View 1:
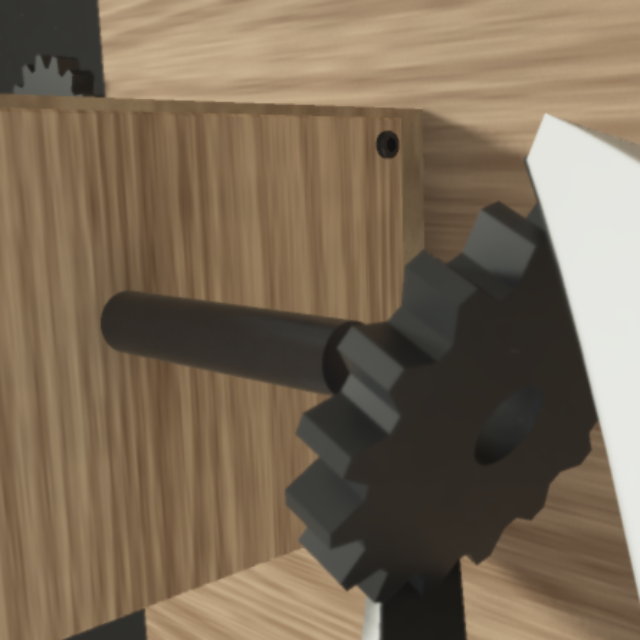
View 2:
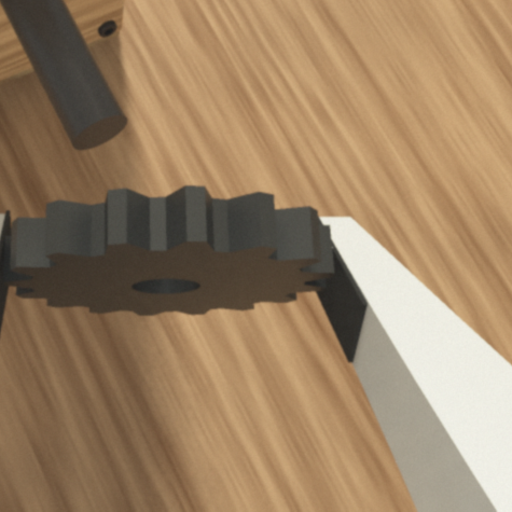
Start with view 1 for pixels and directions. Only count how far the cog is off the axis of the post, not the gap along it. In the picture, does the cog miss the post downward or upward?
It misses downward in the picture.

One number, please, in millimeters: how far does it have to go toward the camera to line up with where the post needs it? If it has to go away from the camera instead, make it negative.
-4.6 mm

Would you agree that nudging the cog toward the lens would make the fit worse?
Yes

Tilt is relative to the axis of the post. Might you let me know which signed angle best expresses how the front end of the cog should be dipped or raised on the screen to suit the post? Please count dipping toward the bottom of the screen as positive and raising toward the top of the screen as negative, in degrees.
+25°

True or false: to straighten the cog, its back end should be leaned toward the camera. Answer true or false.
true

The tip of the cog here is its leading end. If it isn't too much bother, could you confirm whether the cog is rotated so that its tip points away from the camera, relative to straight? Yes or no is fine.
No

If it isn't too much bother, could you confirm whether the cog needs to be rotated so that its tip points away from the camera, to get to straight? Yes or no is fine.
Yes
